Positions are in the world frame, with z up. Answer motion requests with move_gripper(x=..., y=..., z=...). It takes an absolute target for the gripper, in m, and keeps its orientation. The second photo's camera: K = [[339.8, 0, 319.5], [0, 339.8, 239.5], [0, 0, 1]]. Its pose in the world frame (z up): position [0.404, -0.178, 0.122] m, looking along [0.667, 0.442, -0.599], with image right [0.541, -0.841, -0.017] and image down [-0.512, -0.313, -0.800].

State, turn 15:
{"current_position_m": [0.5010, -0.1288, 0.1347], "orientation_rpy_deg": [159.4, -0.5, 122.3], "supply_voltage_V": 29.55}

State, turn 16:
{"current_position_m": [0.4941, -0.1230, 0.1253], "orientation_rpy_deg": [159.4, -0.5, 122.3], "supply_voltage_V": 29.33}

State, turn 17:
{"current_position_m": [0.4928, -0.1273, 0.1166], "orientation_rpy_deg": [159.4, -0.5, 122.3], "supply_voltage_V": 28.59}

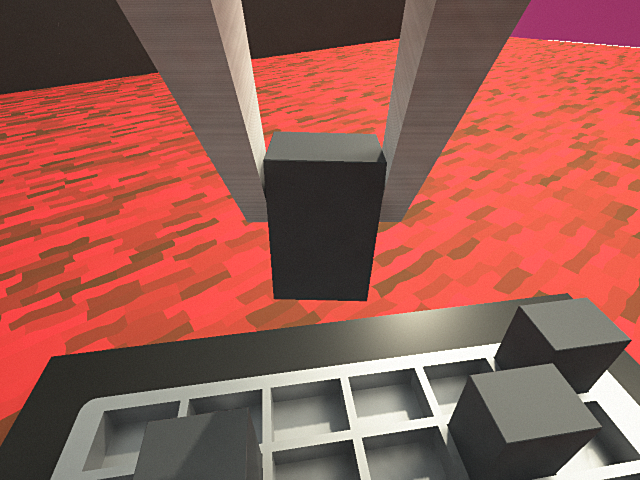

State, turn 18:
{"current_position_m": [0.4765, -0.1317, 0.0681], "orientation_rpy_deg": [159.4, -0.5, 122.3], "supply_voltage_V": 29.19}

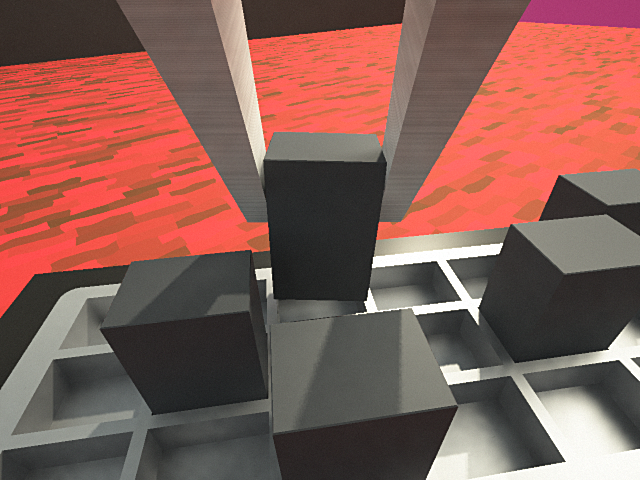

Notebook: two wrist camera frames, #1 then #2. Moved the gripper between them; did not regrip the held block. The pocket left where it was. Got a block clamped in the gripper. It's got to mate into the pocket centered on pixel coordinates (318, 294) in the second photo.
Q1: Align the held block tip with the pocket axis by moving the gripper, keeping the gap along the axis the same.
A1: move_gripper(x=0.4765, y=-0.1308, z=0.0681)
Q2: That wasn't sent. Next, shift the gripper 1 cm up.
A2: move_gripper(x=0.4765, y=-0.1317, z=0.0781)
